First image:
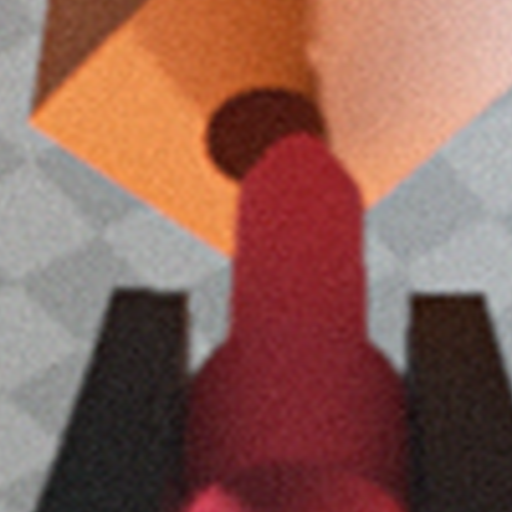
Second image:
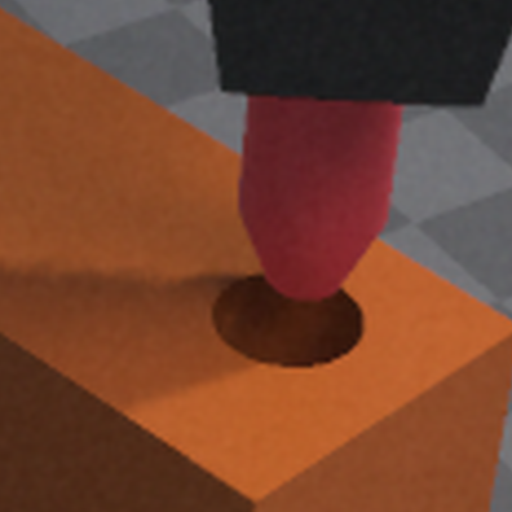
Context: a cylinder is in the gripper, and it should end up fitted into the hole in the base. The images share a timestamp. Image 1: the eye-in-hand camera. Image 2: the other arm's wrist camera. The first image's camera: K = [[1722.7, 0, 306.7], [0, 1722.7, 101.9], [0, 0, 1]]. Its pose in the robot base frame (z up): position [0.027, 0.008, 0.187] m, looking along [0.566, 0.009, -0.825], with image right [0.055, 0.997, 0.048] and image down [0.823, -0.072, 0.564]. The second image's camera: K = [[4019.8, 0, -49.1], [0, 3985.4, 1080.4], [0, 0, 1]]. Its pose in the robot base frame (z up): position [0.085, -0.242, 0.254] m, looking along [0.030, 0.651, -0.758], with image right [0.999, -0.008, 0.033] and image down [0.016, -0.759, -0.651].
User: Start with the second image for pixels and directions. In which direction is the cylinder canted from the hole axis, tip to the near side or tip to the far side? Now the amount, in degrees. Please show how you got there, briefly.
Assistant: If it were straight, the cylinder would be seen about 52° from end-on
It's seen about 49° from end-on
Its tail end leans 52 - 49 = 3° to the near side, so its tip points to the far side
=> 3° to the far side
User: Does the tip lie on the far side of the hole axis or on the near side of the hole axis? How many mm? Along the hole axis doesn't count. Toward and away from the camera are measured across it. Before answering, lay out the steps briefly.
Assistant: The second image: tip at x=304, y=274, hole at x=288, y=318
The first image: tip at x=300, y=160, hole at x=267, y=139
Let g be the gap along the axis, d the offset away from the second image's camera, and s the offset to the right in the second image
s ≈ 0.8 mm
In the second image it looks 3.5 mm out along the axis: 0.79 g + 0.62 d = 3.5
In the first image it looks 3.0 mm across the axis (right is positive): 0.99 d - 0.11 s = 3.0
Solving: g = 2.0 mm, d = 3.1 mm
=> 3.1 mm to the far side
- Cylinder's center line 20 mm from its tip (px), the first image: x=298, y=302
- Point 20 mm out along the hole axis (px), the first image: x=274, y=279
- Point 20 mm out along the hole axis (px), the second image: x=314, y=104
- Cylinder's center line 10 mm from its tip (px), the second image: x=316, y=173
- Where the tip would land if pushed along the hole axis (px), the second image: x=302, y=295
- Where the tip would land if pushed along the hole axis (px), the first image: x=299, y=147
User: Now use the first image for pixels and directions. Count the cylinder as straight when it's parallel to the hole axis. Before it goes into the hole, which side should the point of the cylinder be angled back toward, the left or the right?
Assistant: It should be angled back toward the left.
